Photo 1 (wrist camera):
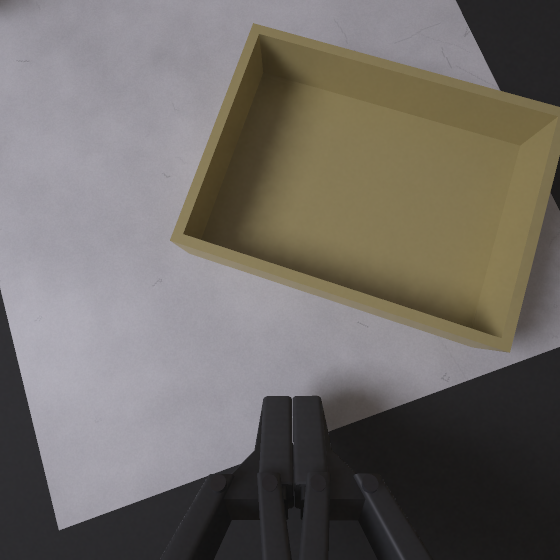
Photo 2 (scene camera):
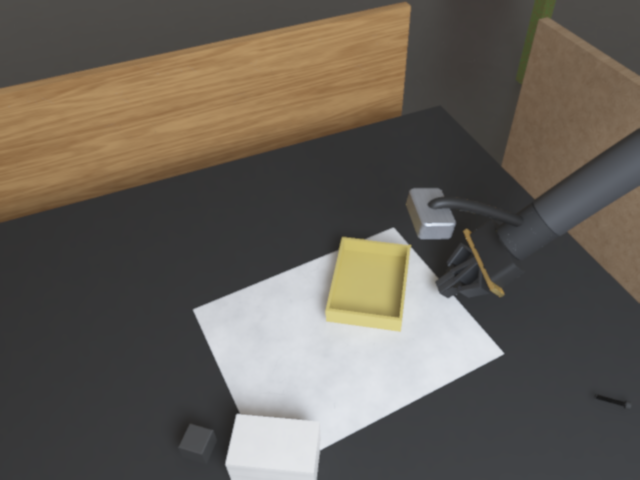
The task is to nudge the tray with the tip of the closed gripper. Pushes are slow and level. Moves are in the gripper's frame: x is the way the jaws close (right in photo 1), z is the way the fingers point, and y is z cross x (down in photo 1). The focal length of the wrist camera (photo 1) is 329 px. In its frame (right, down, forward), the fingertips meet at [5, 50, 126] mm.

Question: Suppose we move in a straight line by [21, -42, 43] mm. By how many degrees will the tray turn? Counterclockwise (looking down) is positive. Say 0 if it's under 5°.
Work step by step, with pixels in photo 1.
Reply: The push goes from [292, 411] to [341, 255].
In photo 1, it goes mostly up.
The center of mass is at [362, 192]. Projected to the push's height, it's at [365, 185].
The push's line passes through the center of mass.
Pushing up, through the center of mass, slides it with almost no turn.
Answer: 0
